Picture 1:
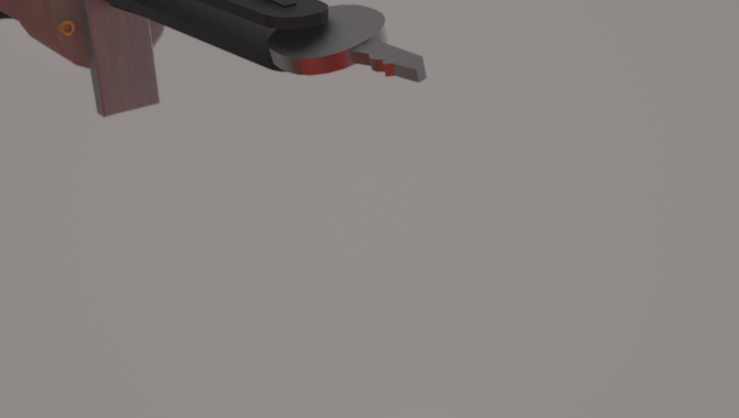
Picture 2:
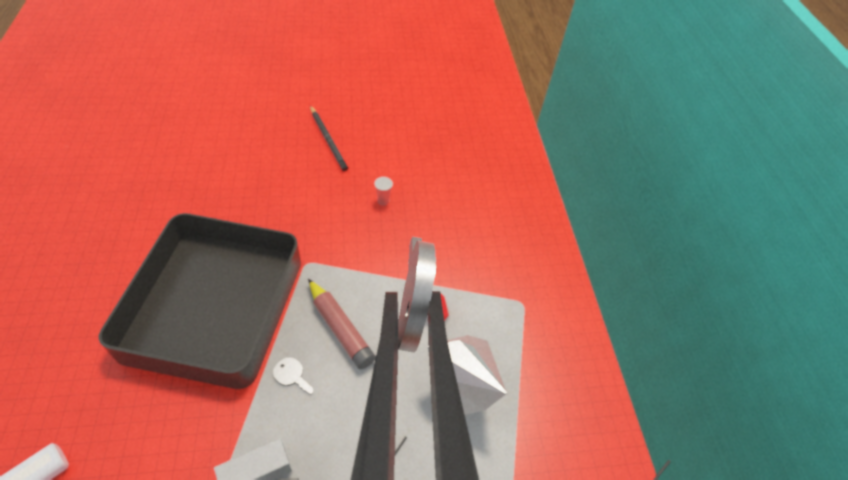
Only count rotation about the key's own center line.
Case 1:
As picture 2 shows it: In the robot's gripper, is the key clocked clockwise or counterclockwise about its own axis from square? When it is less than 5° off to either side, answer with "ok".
clockwise

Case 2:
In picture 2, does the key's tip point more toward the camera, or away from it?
away
